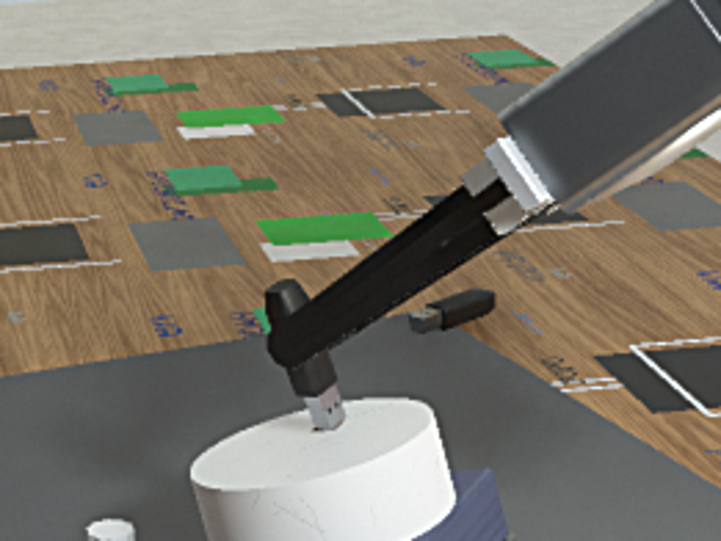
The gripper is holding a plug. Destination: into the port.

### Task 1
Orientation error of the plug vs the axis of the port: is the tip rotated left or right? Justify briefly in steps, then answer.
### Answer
Tip at (329, 423)
30 mm back along its center line: (297, 333)
If it were straight, that would be at (303, 327)
The difference has a component of 7.6 px left
At about 3.41 px/mm, that's 7.6 / 3.41 = 2.2 mm
Its rear end leans asin(2.2 / 30) = 4° that way, so its tip points right
Answer: right

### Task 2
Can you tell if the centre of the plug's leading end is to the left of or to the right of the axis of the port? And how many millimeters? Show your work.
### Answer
Tip at (329, 423), port at (327, 426)
Gap along the axis ≈ 1.5 mm
Pushed straight in, it lands at (331, 428)
Its miss has a component of 2.5 px right
Scale that way ≈ 3.38 px/mm
Offset = 2.5 / 3.38 = 0.7 mm
Answer: 0.7 mm right

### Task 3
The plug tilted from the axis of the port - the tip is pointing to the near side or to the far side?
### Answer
far side

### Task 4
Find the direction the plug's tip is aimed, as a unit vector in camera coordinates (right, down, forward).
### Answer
[0.34, 0.91, 0.23]

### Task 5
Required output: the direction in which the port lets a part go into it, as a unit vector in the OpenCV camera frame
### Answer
[0.27, 0.96, 0.10]

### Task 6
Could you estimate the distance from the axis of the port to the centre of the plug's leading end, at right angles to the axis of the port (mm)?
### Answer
3.6
